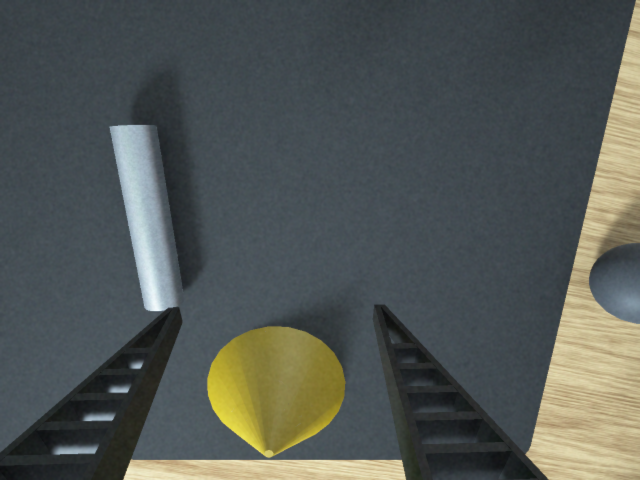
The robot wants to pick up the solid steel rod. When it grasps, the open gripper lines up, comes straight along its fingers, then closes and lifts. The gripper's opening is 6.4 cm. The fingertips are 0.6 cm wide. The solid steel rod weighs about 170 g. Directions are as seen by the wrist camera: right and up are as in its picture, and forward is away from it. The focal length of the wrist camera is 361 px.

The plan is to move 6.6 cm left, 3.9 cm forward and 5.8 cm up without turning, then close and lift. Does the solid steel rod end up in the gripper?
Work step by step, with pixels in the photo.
Open fingertips: (64, 164) and (211, 164)
Their height above the table: 1.0 cm
Way in: clear.
The fingers overlap it by 0.9 cm from their tips.
Width at the pads: 1.8 cm
Once gripped, the pads press on it about 10° from head-on.
Weight: about 170 g
Center of mass: (150, 220)
The pads can hold that.
Answer: Yes.
